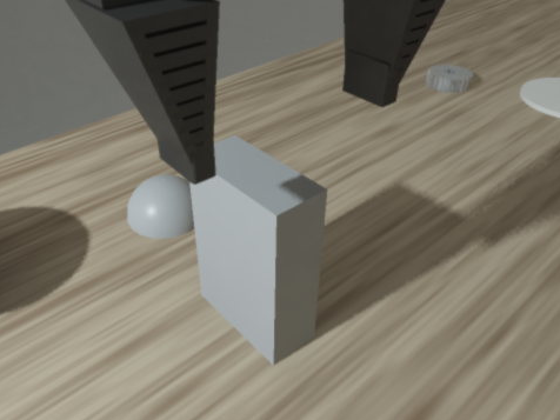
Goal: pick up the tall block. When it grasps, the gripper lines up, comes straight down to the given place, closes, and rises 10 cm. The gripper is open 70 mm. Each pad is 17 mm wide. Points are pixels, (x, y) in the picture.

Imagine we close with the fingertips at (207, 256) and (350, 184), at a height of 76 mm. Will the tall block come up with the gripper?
Yes
